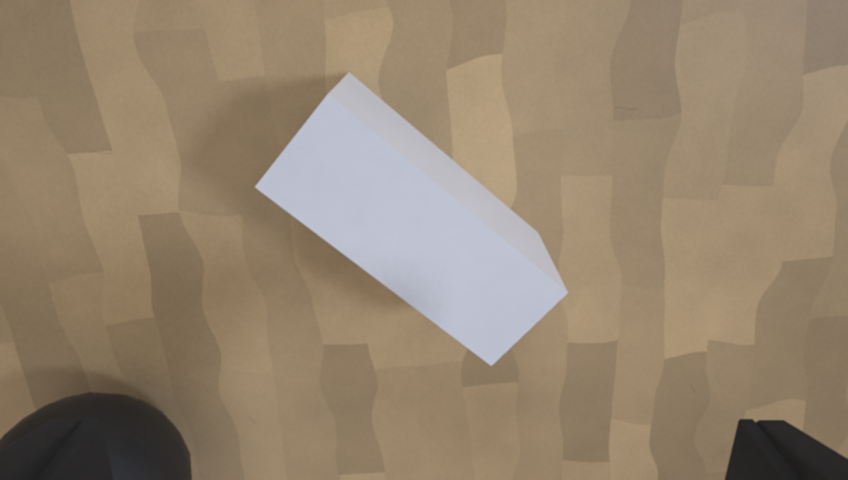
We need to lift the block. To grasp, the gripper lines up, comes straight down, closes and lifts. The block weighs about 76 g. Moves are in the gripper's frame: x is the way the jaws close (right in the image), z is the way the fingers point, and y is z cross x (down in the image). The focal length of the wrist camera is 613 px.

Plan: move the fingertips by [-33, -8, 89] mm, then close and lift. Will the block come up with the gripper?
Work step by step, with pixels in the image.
Open fingertips: [135, 204] and [465, 206]
Their height above the table: 15 mm
Way in: a finger hits the block at [480, 220].
Answer: No

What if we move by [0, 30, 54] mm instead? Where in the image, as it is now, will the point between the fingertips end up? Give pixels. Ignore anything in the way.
[420, 400]

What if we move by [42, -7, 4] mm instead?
[701, 395]

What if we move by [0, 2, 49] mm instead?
[420, 309]

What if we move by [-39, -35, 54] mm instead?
[233, 135]

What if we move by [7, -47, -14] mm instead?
[492, 159]
